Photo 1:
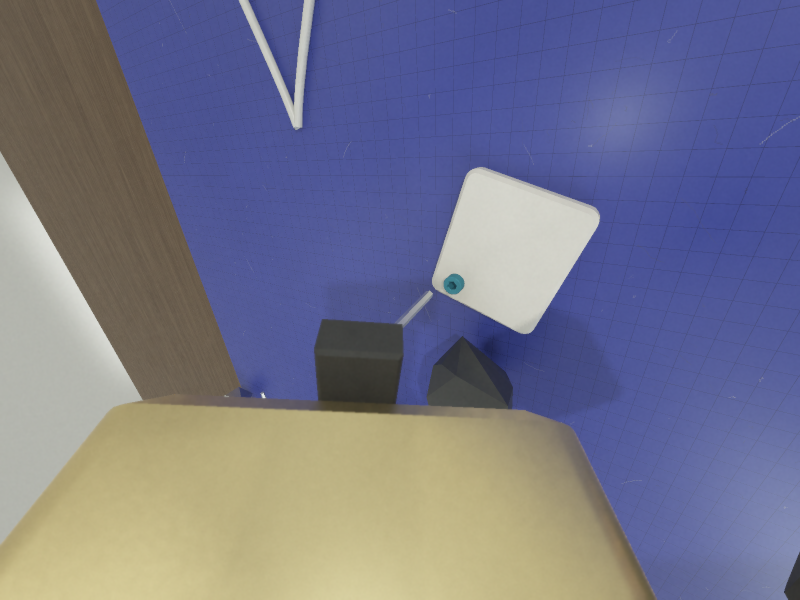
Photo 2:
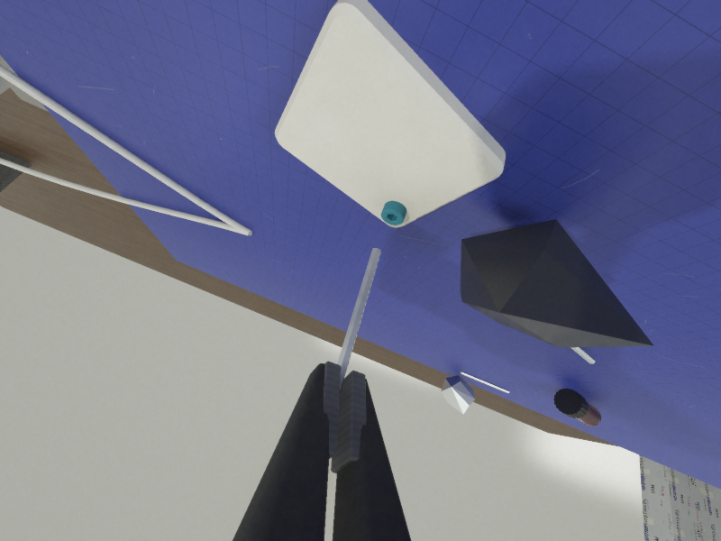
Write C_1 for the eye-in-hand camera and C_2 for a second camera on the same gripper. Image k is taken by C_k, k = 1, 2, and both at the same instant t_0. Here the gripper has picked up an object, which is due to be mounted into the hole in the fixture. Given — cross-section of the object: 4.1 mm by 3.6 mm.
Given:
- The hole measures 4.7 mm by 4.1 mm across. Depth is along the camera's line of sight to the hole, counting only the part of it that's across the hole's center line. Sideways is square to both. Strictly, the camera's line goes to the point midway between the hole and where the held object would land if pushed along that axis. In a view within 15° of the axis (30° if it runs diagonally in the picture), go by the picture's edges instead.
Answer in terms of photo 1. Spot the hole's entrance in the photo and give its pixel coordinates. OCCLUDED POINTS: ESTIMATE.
[451, 286]

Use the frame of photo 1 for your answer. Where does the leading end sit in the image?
[429, 293]

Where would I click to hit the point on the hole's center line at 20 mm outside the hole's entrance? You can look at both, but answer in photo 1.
[434, 303]

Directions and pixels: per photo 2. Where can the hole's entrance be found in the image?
[391, 218]

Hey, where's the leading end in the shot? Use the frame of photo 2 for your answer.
[377, 249]

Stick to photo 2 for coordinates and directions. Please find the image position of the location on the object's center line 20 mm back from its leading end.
[363, 293]

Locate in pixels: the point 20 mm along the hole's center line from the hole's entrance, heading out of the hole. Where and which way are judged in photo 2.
[377, 258]

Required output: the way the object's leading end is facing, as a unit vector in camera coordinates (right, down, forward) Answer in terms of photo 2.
[0.28, -0.87, 0.41]

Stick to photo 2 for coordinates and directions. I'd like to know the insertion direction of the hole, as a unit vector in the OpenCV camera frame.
[0.33, -0.85, 0.42]

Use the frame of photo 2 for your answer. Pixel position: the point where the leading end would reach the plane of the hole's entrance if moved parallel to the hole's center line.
[386, 225]

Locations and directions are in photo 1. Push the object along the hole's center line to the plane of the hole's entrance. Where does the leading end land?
[440, 283]

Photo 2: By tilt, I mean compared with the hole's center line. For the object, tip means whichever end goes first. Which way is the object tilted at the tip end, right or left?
Left

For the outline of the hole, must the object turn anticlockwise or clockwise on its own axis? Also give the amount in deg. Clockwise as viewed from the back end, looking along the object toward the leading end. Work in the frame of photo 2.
Hard to tell from this view: somewhere between 32° clockwise and 1° clockwise. A closer look or another angle would help.

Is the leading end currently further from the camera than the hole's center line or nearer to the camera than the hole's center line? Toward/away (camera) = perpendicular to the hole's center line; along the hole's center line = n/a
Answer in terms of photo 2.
further

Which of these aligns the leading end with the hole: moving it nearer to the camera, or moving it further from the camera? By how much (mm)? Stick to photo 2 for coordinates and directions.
nearer, 6.0 mm
